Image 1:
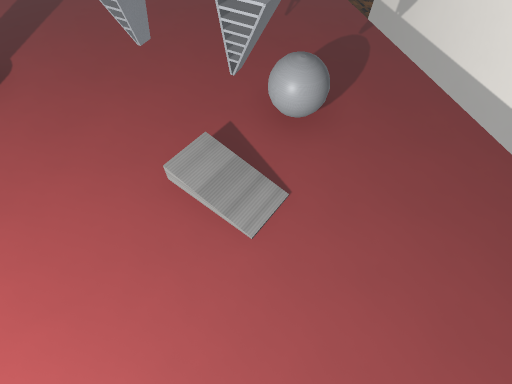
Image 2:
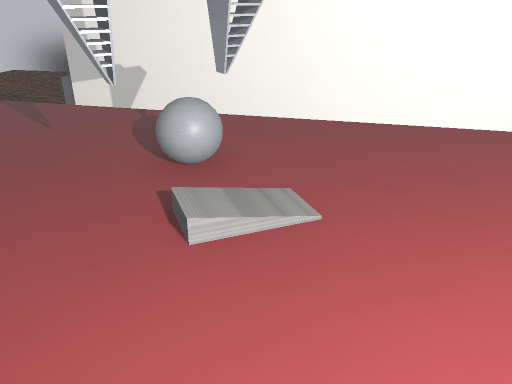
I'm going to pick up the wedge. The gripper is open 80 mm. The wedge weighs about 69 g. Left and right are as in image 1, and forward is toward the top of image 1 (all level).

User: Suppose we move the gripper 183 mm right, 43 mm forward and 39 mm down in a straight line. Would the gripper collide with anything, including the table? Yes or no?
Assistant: No
